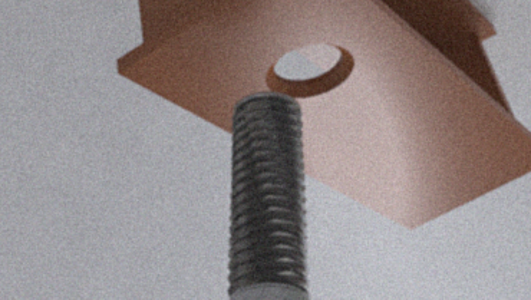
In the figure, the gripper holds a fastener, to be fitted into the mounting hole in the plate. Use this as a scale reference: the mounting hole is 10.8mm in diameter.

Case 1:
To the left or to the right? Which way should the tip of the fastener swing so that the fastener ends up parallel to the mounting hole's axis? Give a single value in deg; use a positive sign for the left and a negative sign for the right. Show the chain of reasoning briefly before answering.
Tip at (267, 110)
20 mm back along its center line: (268, 245)
If it were straight, that would be at (296, 245)
The difference has a component of 27.3 px to the left
At about 8.07 px/mm, that's 27.3 / 8.07 = 3.4 mm
Its back end leans asin(3.4 / 20) = 10° that way, so its tip points to the right
Answer: 10

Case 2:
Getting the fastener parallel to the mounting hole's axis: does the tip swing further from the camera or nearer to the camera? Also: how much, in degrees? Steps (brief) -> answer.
If it were straight, the fastener would be seen about 58° from end-on
It's seen about 55° from end-on
Its back end leans 58 - 55 = 3° nearer to the camera, so its tip points further from the camera
Answer: Nearer, 3°

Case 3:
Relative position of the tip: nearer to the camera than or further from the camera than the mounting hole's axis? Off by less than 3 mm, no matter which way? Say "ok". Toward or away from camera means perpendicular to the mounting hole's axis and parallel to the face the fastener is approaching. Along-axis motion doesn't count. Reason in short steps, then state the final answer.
Tip at (267, 110), mounting hole at (310, 72)
Gap along the axis ≈ 8.6 mm
Pushed straight in, it lands at (256, 60)
Its miss has a component of 24.0 px nearer to the camera
Scale that way ≈ 3.81 px/mm
Offset = 24.0 / 3.81 = 6.3 mm
Answer: Nearer

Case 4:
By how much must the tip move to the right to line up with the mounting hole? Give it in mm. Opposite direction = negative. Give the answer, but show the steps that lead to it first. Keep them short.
Tip at (267, 110), mounting hole at (310, 72)
Gap along the axis ≈ 8.6 mm
Pushed straight in, it lands at (256, 60)
Its miss has a component of 49.8 px to the left
Scale that way ≈ 6.7 px/mm
Offset = 49.8 / 6.7 = 7.4 mm
Answer: 7.4

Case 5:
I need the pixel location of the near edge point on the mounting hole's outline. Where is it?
(306, 52)

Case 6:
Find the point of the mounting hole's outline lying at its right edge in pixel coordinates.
(344, 63)

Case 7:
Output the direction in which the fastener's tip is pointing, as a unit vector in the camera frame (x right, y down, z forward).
[-0.03, -0.71, 0.71]

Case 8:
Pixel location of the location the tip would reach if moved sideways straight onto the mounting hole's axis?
(323, 120)
